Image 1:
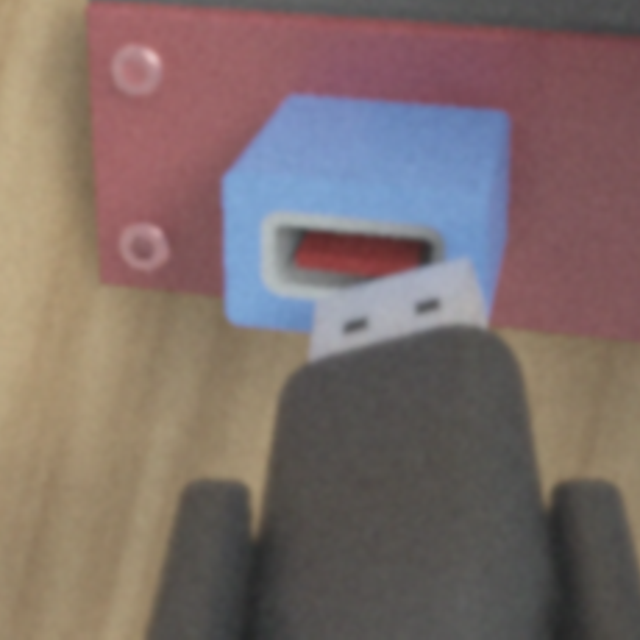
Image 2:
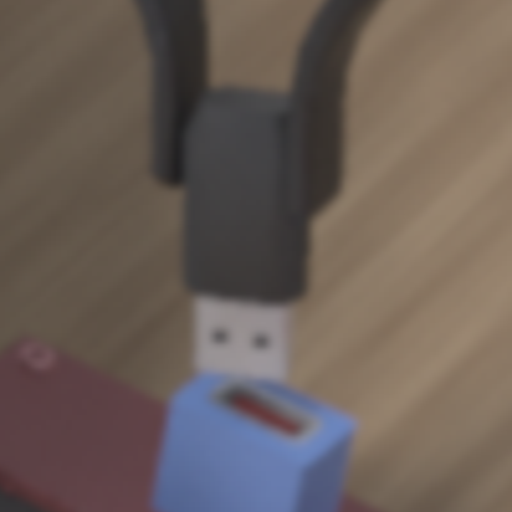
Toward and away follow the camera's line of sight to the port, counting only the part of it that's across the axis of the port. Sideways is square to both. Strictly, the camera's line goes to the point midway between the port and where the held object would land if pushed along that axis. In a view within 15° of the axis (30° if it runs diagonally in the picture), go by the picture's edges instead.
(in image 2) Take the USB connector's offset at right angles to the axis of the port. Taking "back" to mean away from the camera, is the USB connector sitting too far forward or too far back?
too far back
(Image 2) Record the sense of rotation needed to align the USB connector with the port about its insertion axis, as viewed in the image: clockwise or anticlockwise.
clockwise
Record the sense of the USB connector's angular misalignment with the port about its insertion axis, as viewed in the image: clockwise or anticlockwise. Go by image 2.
anticlockwise
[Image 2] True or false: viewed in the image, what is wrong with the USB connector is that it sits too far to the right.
False
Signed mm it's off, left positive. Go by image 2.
3.7 mm
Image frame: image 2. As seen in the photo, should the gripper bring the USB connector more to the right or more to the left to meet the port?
It should bring it more to the right.
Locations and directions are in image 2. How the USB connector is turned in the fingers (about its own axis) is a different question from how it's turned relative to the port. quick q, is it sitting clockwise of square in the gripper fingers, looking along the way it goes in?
no
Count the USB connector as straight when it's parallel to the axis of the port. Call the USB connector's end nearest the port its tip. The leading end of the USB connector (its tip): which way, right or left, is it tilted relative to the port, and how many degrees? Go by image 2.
Right, 9°
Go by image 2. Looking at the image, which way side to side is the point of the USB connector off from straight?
Right
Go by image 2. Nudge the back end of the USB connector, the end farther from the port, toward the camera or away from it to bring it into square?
Toward the camera
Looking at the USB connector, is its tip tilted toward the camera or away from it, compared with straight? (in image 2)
toward
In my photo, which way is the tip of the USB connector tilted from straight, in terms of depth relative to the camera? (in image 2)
Toward the camera
